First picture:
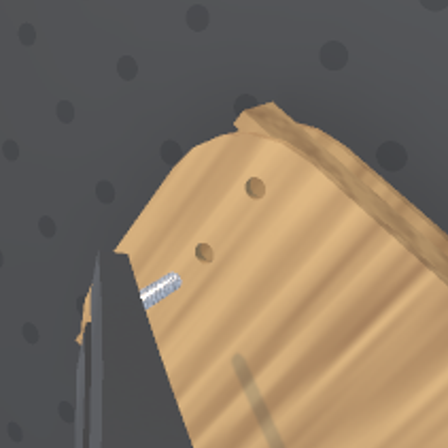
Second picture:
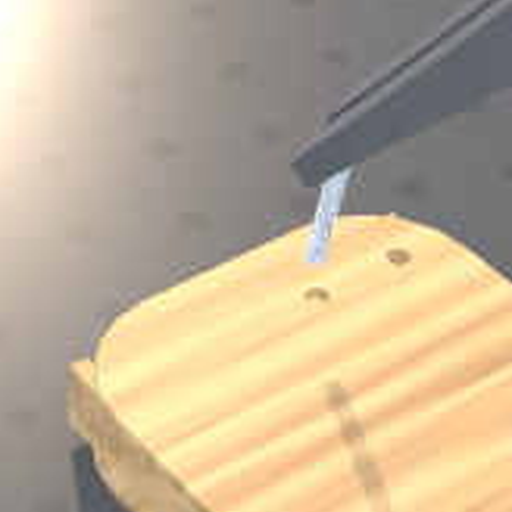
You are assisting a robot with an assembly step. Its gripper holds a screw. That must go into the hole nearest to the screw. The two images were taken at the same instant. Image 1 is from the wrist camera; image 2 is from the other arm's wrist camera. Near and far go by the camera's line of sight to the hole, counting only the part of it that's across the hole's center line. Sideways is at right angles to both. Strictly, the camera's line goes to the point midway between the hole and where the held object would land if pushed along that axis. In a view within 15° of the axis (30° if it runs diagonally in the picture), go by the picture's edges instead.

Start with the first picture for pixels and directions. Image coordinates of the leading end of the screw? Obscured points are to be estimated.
[173, 280]
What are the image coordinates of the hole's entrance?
[204, 253]
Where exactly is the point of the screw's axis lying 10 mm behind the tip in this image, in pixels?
[146, 298]
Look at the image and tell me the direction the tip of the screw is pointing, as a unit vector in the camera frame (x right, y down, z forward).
[0.52, -0.08, 0.85]
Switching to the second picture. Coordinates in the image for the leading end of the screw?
[313, 259]
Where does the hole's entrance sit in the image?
[317, 296]
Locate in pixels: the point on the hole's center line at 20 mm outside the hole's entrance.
[334, 186]
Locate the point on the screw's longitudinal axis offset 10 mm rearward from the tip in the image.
[329, 203]
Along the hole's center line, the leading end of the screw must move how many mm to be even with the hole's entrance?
8.5 mm
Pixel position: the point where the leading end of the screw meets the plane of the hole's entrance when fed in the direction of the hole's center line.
[307, 305]
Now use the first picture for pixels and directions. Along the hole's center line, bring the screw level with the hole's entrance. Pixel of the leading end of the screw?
[199, 265]
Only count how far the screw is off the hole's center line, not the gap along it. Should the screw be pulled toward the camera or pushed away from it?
pulled
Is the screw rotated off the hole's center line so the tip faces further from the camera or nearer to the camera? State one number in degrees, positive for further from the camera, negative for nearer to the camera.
+6.3
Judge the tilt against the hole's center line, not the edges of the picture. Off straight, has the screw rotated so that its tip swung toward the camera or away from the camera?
Away from the camera
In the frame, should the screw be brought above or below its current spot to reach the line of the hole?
Above
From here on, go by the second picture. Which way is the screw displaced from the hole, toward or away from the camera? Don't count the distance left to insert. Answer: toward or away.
toward
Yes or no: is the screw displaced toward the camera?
Yes
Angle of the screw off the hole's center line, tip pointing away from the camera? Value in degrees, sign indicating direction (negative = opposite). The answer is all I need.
-1.9
